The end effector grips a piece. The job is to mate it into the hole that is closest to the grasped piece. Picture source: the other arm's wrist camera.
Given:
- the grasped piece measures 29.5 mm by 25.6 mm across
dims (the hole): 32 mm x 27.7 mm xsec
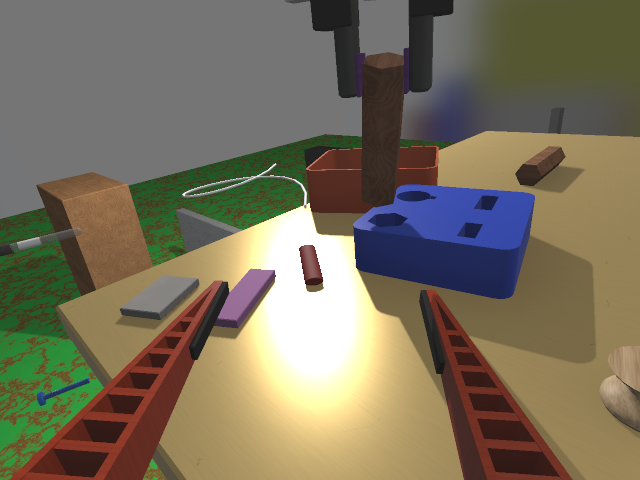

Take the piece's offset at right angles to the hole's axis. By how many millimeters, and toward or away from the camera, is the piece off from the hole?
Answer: 11.5 mm away from the camera.
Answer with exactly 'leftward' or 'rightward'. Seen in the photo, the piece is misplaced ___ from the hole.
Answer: leftward
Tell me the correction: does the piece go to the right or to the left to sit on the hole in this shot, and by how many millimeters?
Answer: To the right, 6.5 millimeters
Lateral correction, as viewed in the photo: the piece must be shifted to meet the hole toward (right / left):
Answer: Right
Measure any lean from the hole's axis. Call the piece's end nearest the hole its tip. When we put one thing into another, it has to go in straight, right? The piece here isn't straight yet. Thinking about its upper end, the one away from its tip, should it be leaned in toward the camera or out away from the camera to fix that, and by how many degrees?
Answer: Out away from the camera, 18.6 degrees.
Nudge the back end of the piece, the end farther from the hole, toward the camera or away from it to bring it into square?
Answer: Away from it
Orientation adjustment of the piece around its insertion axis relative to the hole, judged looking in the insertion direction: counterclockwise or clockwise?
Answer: clockwise
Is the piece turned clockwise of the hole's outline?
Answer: No.
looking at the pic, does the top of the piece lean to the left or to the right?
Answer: right
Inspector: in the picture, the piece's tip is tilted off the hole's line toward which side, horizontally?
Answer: Left
